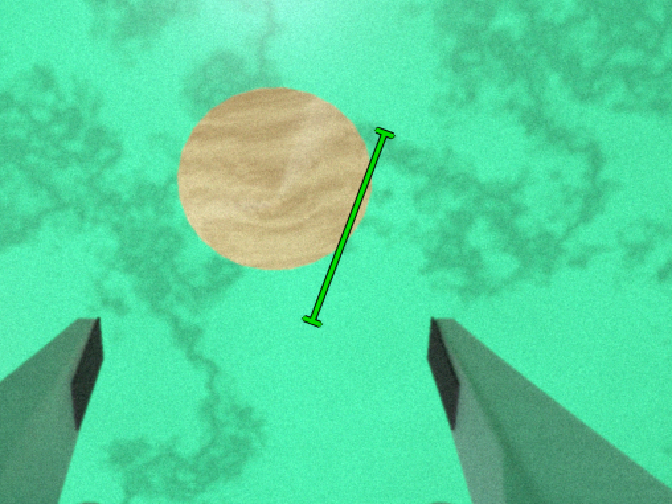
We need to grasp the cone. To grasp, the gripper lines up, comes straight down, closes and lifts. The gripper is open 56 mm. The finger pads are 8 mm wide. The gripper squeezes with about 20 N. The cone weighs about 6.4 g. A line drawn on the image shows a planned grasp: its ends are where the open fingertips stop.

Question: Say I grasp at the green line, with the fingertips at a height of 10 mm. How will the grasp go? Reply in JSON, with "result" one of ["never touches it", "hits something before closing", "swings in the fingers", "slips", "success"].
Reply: {"result": "never touches it"}
